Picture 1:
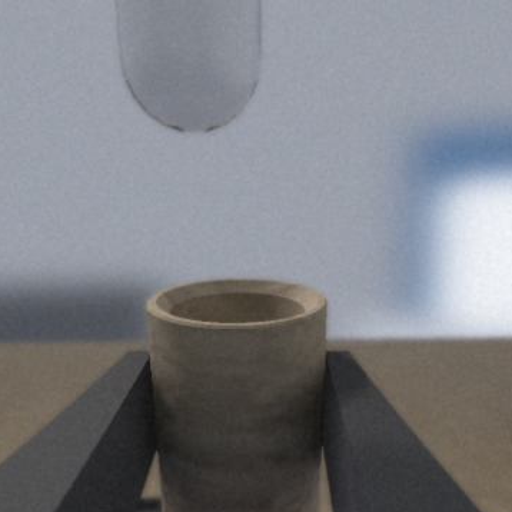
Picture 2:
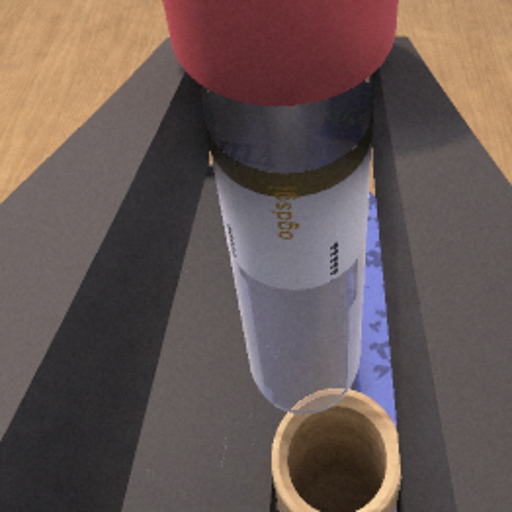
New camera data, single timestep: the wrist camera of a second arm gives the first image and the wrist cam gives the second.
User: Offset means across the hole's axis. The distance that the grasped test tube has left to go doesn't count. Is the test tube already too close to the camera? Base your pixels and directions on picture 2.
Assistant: No
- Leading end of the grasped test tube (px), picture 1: [194, 132]
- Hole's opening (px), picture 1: [237, 298]
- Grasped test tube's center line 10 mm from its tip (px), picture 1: [191, 62]
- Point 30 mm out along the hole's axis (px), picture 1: [234, 98]
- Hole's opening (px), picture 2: [337, 455]
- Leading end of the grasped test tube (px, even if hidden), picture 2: [306, 375]
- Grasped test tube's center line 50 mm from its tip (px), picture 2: [298, 245]
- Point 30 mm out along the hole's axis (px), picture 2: [337, 402]
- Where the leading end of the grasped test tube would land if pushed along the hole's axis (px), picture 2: [309, 421]
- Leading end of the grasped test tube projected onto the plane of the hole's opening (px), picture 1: [200, 288]
